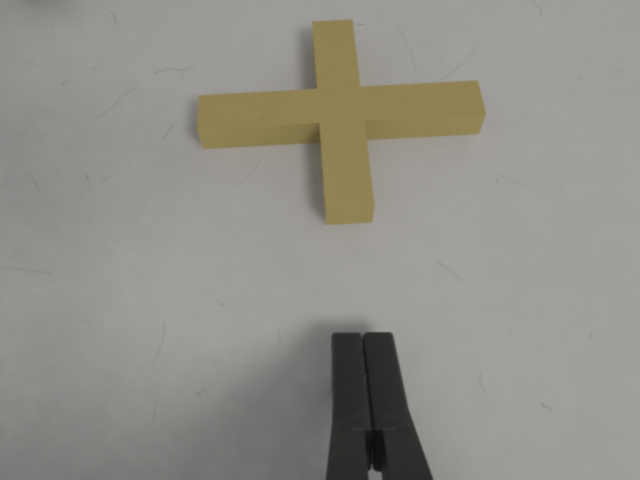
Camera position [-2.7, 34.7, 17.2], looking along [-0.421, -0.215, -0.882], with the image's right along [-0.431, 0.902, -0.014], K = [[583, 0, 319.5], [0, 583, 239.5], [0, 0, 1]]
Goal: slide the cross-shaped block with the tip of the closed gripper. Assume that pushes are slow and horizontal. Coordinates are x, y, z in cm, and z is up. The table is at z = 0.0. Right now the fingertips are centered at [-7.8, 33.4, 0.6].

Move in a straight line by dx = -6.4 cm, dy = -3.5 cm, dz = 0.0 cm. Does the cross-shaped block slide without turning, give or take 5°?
Yes
